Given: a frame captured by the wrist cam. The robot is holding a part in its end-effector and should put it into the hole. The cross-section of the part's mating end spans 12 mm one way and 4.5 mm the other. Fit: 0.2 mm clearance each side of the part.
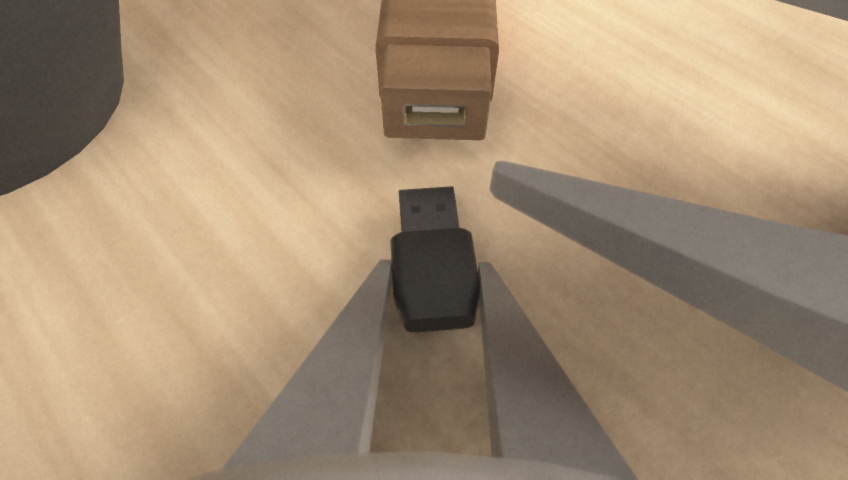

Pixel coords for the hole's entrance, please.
[435, 115]
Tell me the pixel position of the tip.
[426, 193]
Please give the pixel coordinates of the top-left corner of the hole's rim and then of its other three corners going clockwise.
[404, 105], [465, 107], [464, 125], [405, 123]
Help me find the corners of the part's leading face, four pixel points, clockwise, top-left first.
[398, 189], [453, 185], [452, 197], [399, 201]
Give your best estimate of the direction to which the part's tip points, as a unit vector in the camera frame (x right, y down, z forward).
[-0.08, -0.84, 0.54]
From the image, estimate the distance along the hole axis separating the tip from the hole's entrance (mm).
11 mm
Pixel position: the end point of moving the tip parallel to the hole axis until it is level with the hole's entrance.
[427, 157]
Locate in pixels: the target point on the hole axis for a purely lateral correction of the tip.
[433, 153]
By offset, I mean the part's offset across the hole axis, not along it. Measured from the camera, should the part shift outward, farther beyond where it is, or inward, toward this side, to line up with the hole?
Inward
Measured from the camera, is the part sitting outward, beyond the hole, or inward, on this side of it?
Outward
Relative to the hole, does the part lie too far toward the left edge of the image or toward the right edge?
It lies too far toward the left edge.
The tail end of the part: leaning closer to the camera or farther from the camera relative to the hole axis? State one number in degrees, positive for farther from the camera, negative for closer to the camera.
0
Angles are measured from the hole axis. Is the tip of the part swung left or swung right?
It's swung left.
